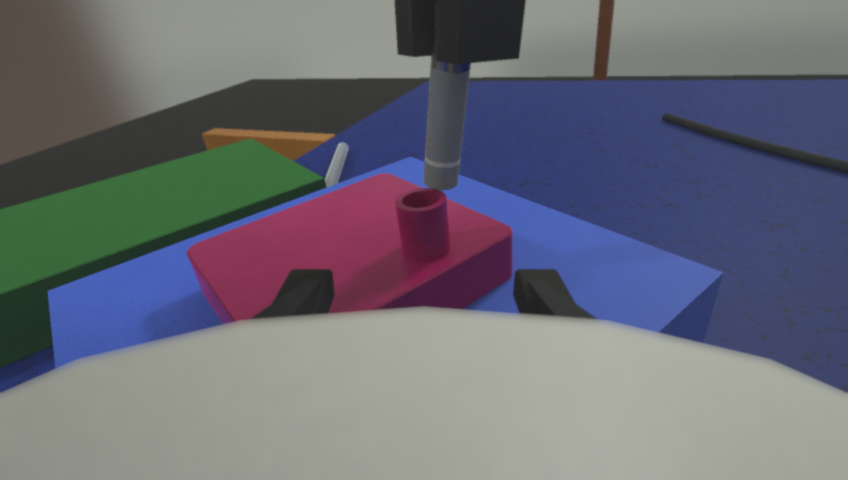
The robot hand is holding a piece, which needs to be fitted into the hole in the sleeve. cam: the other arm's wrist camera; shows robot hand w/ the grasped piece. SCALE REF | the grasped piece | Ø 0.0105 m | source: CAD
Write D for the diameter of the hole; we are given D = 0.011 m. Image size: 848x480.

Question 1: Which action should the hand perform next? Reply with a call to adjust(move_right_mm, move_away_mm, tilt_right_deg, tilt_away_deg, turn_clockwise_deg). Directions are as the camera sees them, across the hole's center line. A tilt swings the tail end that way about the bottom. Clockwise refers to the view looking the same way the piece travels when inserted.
adjust(-6.3, -8.1, -9, 4, 0)
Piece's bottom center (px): (440, 182)
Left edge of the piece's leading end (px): (424, 182)
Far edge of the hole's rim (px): (420, 191)
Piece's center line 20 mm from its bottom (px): (446, 118)
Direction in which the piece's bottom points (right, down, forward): [-0.06, 0.83, 0.56]
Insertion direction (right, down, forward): [0.10, 0.86, 0.51]
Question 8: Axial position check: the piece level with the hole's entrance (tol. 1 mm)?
Yes
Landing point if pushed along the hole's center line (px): (440, 185)
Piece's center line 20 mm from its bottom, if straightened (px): (434, 117)
